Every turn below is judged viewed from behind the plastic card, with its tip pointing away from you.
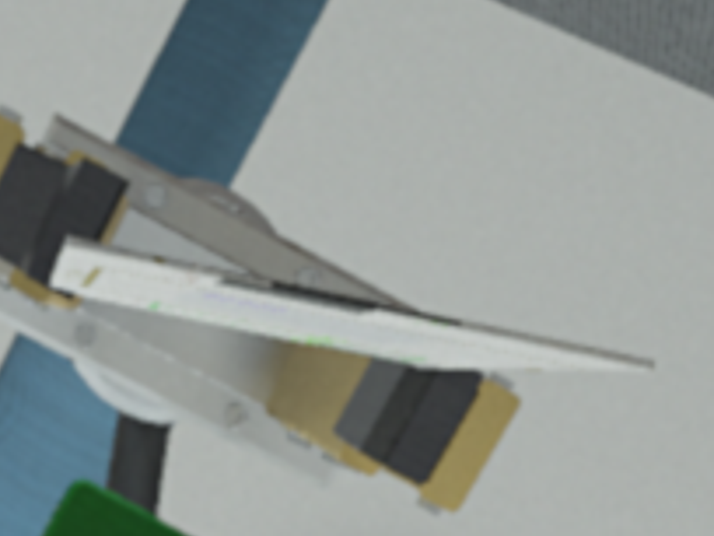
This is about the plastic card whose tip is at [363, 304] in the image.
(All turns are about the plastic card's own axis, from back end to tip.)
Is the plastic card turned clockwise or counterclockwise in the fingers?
Clockwise

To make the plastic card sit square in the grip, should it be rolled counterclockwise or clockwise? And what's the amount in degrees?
Counterclockwise, 16°
